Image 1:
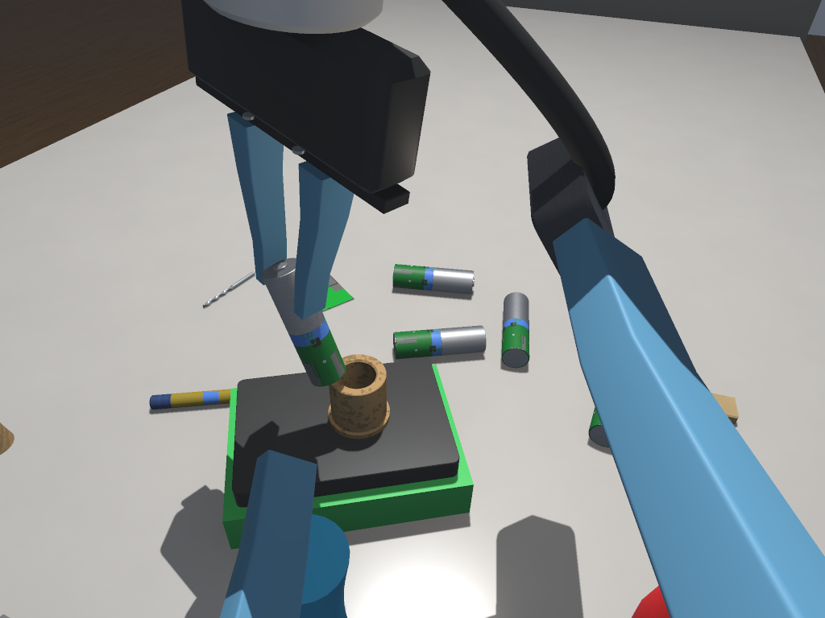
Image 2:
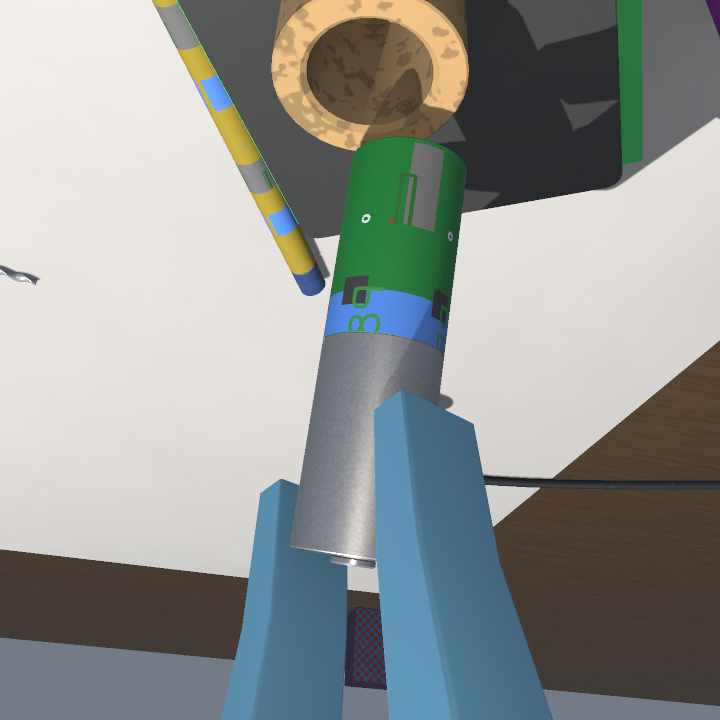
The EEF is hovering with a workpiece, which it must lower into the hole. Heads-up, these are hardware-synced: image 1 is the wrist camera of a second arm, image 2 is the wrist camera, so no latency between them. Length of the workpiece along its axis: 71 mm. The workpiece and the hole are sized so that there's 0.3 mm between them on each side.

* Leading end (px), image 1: [328, 374]
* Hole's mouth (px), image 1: [357, 373]
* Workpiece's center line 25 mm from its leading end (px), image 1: [312, 339]
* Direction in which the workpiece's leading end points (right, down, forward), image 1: [0.28, 0.83, 0.48]
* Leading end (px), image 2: [409, 165]
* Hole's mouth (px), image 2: [369, 79]
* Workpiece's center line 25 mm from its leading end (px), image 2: [391, 294]
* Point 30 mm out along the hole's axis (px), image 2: [362, 210]
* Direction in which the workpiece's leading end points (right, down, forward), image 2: [0.14, -0.96, 0.24]
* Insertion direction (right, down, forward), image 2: [0.04, -0.85, 0.53]
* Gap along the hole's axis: 5 mm
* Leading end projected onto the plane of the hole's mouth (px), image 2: [409, 147]
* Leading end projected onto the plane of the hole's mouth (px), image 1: [329, 380]
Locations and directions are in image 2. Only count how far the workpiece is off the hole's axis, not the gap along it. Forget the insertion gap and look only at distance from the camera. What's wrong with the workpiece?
Too far from the camera.
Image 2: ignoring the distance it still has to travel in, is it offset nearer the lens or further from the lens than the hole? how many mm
further from the lens, 15 mm
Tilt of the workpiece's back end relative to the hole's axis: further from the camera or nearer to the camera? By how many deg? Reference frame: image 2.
18° further
